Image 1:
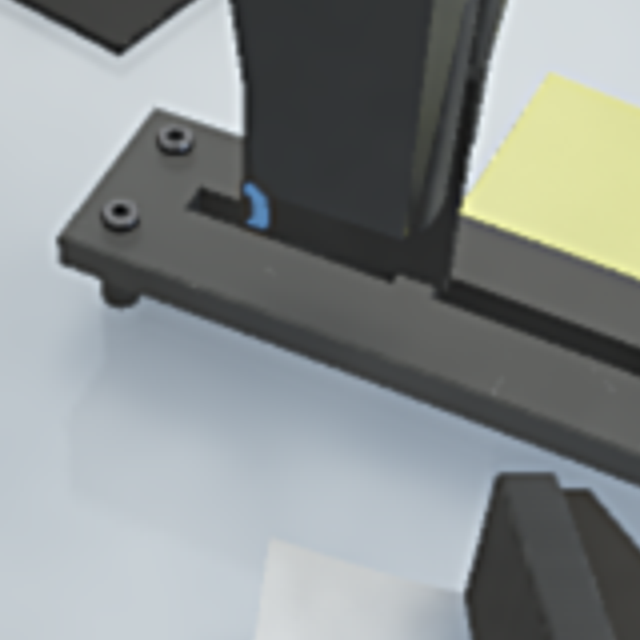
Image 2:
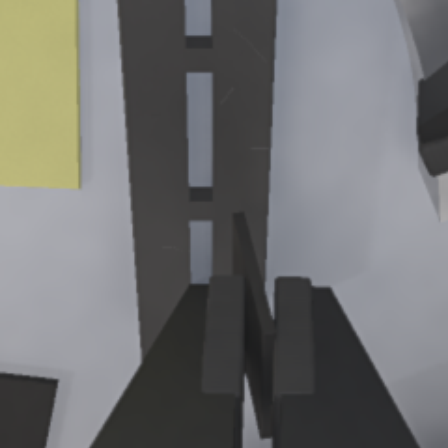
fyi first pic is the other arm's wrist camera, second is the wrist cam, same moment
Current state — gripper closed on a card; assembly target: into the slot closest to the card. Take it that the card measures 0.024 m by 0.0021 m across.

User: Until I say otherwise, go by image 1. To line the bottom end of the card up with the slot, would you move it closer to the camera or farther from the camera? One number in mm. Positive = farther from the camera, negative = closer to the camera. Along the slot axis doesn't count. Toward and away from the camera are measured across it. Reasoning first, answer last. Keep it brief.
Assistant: Image 1: leading end at [344, 249], slot at [294, 233]
Image 2: leading end at [238, 264], slot at [202, 275]
Let g be the gap along the axis, d the offset away from image 1's camera, and s the offset to the right in image 1
s ≈ 5.8 mm
In image 1 it looks -1.1 mm out along the axis: 0.7 g + 0.71 d - 0.01 s = -1.1
In image 2 it looks 6.7 mm across the axis (right is positive): -0.96 d - 0.28 s = 6.7
Solving: g = 7.3 mm, d = -8.7 mm
Answer: 8.7
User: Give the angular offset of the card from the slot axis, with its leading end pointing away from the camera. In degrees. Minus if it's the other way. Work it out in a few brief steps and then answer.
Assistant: If it were straight, the card would be seen about 44° from end-on
It's seen about 40° from end-on
Its back end leans 44 - 40 = 4° closer to the camera, so its leading end points farther from the camera
Answer: 4
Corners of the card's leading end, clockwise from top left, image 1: [248, 208], [451, 279], [444, 293], [240, 221]
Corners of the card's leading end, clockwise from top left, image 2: [232, 212], [243, 211], [243, 312], [232, 313]
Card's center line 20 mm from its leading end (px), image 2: [255, 337]
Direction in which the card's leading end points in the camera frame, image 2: [-0.20, -0.60, 0.78]
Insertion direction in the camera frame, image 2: [-0.11, -0.60, 0.79]
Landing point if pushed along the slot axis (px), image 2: [235, 240]
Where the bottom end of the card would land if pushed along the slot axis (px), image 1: [339, 295]
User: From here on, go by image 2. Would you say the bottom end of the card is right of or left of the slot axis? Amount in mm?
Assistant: 7.0 mm right
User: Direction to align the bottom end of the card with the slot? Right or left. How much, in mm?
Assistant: 7.0 mm left
